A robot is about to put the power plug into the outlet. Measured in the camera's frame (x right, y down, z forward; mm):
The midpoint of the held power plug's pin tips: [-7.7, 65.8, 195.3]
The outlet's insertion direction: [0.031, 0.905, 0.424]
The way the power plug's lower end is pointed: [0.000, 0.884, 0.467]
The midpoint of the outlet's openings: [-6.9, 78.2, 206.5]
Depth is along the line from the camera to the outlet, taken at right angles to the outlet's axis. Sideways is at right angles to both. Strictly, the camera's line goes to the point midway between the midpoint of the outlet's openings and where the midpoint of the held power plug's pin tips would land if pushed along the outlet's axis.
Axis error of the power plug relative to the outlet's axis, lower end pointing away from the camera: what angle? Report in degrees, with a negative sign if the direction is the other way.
+3
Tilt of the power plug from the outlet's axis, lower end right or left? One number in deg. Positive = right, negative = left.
-2
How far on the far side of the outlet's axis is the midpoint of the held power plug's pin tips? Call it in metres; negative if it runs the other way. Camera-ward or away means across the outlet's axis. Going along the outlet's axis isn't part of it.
-0.0048
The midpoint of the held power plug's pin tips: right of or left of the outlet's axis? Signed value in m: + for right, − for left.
-0.0006
